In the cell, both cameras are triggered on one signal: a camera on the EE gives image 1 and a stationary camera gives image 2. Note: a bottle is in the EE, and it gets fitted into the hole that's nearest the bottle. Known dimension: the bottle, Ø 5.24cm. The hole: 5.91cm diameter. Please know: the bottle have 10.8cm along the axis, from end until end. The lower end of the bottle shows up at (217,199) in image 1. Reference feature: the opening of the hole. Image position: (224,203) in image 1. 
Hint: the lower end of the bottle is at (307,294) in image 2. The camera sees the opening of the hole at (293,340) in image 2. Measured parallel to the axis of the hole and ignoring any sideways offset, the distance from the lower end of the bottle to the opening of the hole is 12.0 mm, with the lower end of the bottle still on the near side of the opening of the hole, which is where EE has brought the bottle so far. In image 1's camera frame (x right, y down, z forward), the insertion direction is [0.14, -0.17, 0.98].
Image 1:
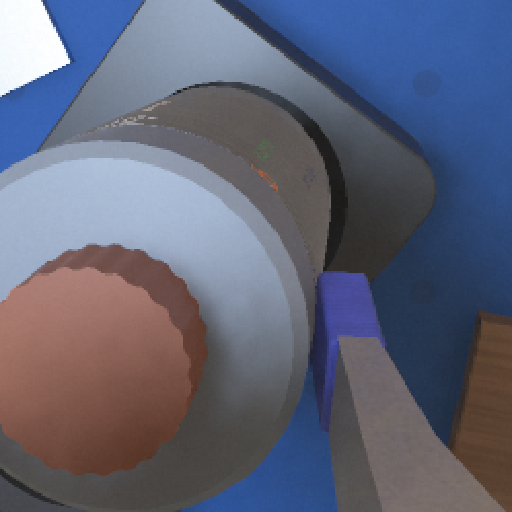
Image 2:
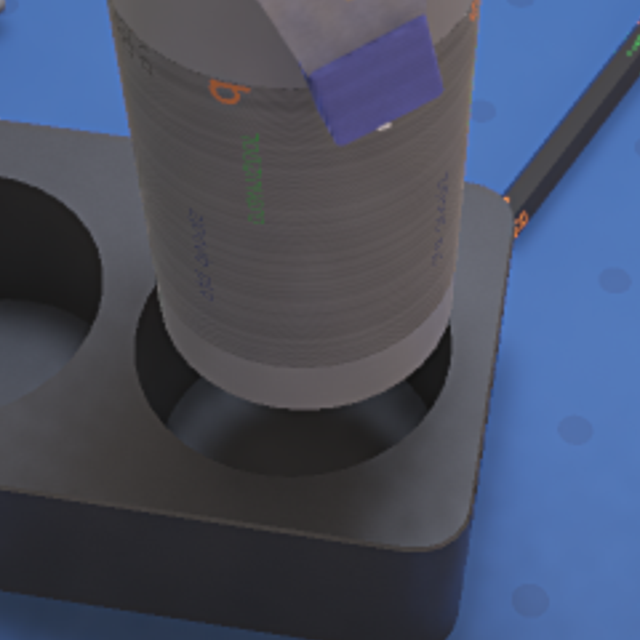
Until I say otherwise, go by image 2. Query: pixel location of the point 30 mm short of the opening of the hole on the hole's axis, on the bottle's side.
(287,236)
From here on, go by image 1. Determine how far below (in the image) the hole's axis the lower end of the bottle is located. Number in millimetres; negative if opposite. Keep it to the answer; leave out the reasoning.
-3.2
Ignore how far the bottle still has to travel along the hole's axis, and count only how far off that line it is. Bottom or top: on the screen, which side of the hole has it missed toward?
top
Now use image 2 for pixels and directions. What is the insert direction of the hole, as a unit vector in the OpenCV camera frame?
[-0.01, 0.52, 0.85]
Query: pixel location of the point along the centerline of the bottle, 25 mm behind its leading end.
(303,201)
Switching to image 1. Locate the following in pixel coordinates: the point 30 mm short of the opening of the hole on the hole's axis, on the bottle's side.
(205,230)
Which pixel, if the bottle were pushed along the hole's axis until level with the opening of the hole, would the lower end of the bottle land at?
(224,190)
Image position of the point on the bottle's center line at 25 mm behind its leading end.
(199,223)
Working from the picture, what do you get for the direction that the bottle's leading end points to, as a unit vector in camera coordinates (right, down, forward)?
[0.14, -0.17, 0.98]
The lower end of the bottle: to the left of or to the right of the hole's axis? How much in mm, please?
0.1 mm left
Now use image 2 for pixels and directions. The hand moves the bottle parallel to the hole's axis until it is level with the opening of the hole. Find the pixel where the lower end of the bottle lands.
(308,333)
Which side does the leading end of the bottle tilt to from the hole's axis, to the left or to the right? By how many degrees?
0°
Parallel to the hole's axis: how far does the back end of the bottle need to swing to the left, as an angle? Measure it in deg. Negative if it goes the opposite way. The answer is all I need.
0
